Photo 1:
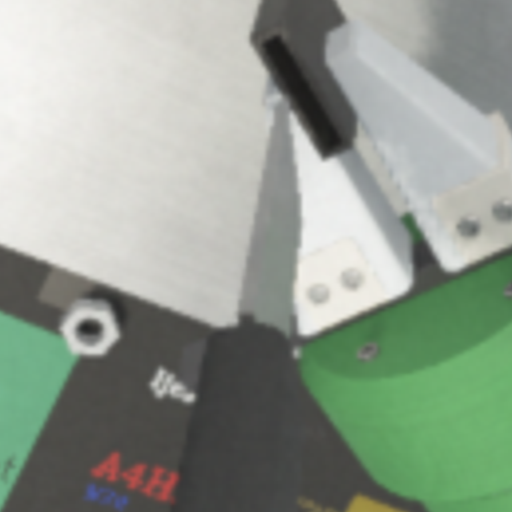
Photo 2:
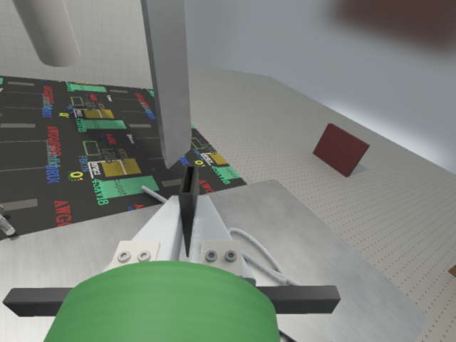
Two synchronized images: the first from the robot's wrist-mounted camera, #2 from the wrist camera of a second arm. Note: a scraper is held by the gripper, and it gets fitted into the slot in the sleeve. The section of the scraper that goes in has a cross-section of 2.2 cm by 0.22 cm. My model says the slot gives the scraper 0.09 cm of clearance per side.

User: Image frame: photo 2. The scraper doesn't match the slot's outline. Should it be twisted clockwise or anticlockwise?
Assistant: anticlockwise

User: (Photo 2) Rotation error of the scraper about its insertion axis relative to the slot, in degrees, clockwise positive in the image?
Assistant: +23

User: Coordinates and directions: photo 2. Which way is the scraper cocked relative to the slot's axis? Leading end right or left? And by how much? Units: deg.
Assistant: Left, 1°

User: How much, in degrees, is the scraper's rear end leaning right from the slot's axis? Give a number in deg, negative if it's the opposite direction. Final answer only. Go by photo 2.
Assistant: 1

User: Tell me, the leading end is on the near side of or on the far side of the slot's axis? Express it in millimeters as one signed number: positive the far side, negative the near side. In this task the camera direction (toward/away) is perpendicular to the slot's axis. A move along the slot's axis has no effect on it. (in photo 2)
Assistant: -2.6

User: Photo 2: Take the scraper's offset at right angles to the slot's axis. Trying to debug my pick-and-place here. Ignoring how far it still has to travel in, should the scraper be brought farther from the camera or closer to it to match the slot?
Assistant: Farther

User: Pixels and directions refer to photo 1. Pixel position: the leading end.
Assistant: (291, 150)

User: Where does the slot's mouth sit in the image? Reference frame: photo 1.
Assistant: (303, 94)

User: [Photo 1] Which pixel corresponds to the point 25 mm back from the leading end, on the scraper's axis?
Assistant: (282, 214)

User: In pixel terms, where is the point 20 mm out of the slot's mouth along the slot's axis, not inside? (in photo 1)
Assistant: (295, 140)

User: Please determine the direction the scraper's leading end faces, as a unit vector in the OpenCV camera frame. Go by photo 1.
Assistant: [-0.02, -0.59, 0.80]

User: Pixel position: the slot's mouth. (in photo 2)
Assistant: (188, 178)

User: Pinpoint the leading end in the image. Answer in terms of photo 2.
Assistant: (179, 158)

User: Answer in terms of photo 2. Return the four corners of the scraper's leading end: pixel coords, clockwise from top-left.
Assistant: (166, 168), (188, 148), (190, 149), (168, 168)

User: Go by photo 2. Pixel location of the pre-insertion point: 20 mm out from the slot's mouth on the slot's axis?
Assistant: (185, 145)

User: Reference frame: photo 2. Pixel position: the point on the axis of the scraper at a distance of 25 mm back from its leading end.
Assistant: (174, 108)

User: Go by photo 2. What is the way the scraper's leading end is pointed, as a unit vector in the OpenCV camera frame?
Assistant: [-0.04, 0.82, 0.57]

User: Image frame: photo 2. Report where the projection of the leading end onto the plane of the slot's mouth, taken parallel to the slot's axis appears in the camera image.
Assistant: (182, 182)

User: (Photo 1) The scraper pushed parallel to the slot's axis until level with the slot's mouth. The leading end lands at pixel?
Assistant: (297, 116)

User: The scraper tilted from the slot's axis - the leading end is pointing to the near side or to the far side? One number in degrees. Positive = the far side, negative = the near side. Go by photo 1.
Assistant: 1
